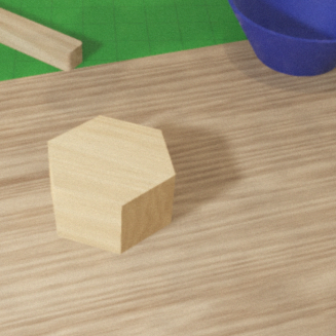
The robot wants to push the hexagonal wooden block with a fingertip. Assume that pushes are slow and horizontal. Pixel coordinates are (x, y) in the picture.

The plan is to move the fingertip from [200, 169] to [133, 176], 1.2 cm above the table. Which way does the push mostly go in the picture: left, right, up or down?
left

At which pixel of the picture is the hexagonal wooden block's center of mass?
[109, 182]

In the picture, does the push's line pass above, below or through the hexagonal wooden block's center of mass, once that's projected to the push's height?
Above it

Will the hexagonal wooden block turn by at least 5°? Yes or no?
Yes
